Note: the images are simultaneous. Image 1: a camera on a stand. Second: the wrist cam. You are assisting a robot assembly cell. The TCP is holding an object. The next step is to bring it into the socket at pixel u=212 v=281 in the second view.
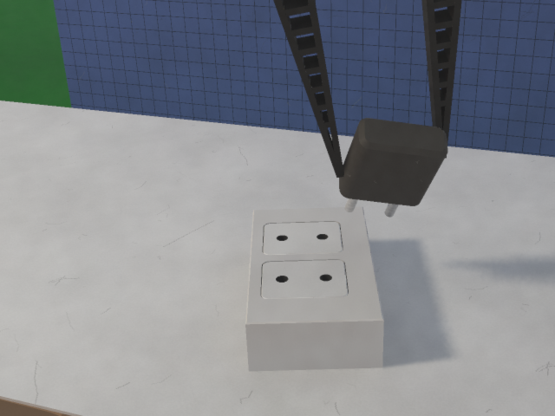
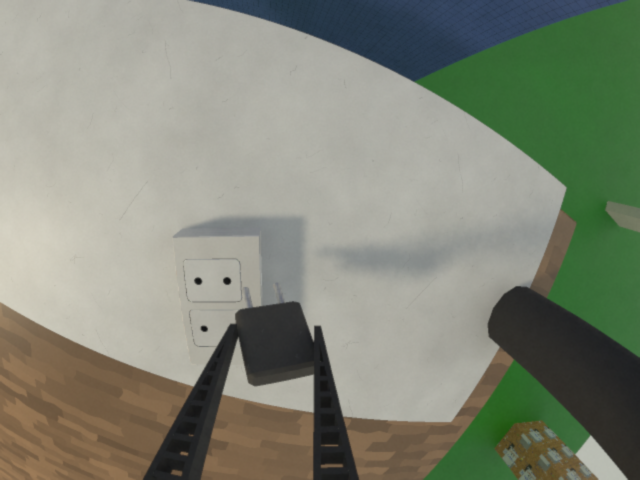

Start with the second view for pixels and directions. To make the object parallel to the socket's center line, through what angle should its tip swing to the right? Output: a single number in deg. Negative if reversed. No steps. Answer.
18

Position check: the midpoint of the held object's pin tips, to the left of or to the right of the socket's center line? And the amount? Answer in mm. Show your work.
Tip at (260,286), socket at (212,281)
Gap along the axis ≈ 12.3 mm
Pushed straight in, it lands at (261,278)
Its miss has a component of 46.9 px to the right
Scale that way ≈ 1.57 px/mm
Offset = 46.9 / 1.57 = 29.9 mm
Final answer: right, 29.9 mm

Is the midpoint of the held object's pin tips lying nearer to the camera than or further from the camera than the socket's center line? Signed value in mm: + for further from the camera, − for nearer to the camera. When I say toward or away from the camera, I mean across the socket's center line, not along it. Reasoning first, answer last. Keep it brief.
The second view: tip at (260,286), socket at (212,281)
The first view: tip at (369,211), socket at (302,237)
Let g be the gap along the axis, d the offset away from the second view's camera, and s the offset to the right in the second view
s ≈ 29.9 mm
In the second view it looks -8.7 mm out along the axis: 0.4 g + 0.9 d - 0.17 s = -8.7
In the first view it looks 11.3 mm out along the axis: 0.86 g - 0.49 d - 0.14 s = 11.3
Solving: g = 12.5 mm, d = -9.6 mm
Final answer: -9.6

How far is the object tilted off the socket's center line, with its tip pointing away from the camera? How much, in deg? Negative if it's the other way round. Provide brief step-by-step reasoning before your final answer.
Tip at (260,286)
50 mm back along its center line: (281,361)
If it were straight, that would be at (259,329)
The difference has a component of 35.6 px further from the camera
At about 1.74 px/mm, that's 35.6 / 1.74 = 20.5 mm
Its tail end leans asin(20.5 / 50) = 24° that way, so its tip points nearer to the camera
Final answer: -24

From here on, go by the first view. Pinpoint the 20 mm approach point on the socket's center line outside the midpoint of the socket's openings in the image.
(301,200)

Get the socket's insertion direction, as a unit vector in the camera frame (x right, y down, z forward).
[0.04, 0.88, 0.48]

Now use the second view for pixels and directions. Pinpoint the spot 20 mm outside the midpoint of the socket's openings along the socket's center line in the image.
(207,293)

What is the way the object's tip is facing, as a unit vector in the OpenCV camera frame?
[-0.30, -0.67, 0.68]

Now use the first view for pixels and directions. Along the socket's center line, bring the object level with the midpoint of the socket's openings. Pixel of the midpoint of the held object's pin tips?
(368,234)

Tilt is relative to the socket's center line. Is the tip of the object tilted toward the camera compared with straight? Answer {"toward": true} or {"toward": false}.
{"toward": false}

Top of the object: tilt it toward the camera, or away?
Away
